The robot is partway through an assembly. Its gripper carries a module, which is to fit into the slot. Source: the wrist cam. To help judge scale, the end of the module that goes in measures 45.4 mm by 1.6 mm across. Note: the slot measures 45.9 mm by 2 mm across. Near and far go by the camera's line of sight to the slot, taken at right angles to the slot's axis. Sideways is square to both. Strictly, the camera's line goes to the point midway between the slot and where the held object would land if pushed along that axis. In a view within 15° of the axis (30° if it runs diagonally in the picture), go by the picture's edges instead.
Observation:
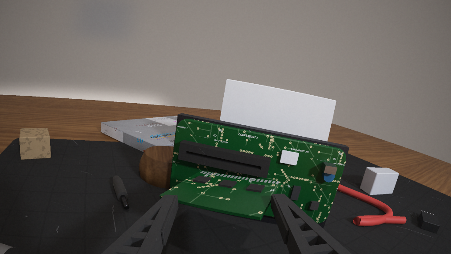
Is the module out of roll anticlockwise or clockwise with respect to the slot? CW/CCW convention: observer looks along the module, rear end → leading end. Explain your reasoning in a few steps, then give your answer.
Across its leading end, its midline runs from (201, 172) to (280, 182)
Matched to the slot, that would run from (201, 165) to (279, 189)
So it's rolled about 10° anticlockwise
Answer: Anticlockwise

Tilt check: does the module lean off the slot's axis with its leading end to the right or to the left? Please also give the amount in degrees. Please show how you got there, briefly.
Leading end at (238, 177)
30 mm back along its center line: (213, 200)
If it were straight, that would be at (231, 203)
The difference has a component of 17.3 px to the left
At about 2.39 px/mm, that's 17.3 / 2.39 = 7.2 mm
Its rear end leans asin(7.2 / 30) = 14° that way, so its leading end points to the right
Answer: 14 degrees right
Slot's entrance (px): (222, 160)
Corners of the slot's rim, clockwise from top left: (186, 150), (261, 166), (260, 169), (185, 154)
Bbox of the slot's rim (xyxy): [185, 150, 261, 169]
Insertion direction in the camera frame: [0.15, -0.17, 0.97]
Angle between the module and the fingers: 24 degrees
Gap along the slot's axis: 15.5 mm
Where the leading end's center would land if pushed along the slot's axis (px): (241, 168)
